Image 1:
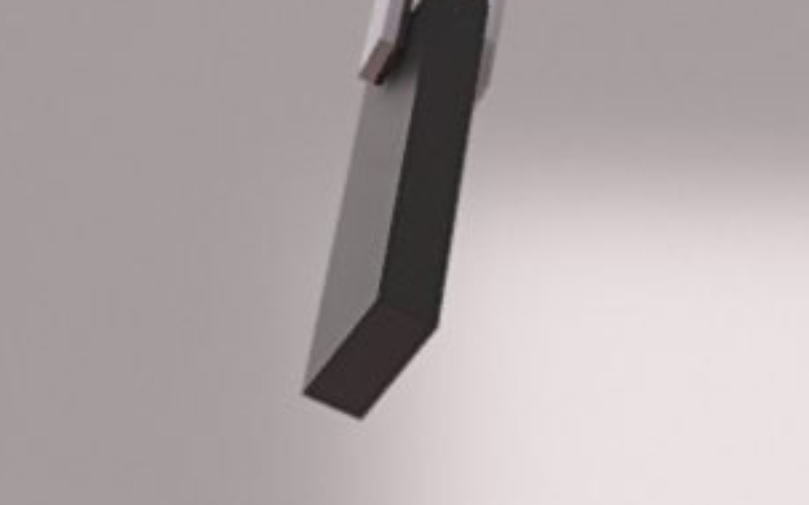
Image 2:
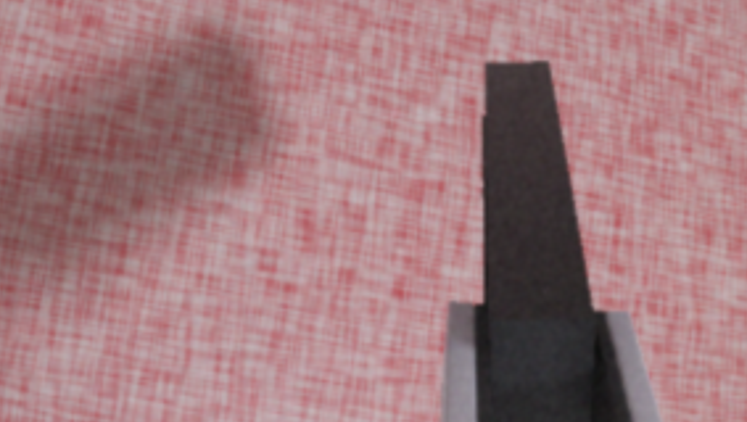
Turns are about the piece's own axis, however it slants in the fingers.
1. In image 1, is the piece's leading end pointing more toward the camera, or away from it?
Toward
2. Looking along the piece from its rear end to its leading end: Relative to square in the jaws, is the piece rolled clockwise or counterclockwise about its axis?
Counterclockwise
